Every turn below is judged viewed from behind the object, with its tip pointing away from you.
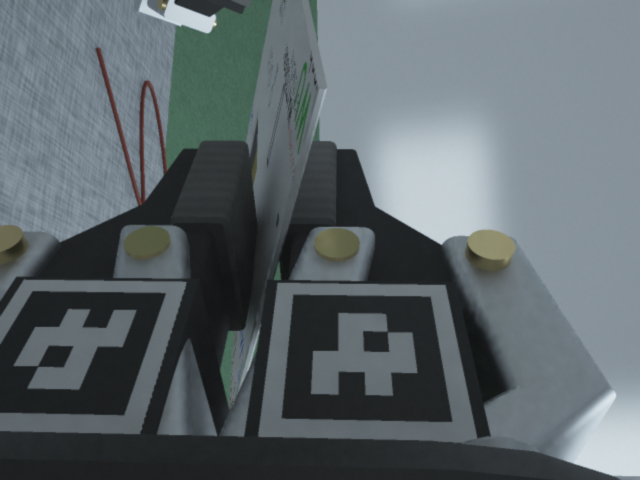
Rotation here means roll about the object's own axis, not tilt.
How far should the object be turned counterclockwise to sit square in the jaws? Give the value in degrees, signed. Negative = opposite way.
15
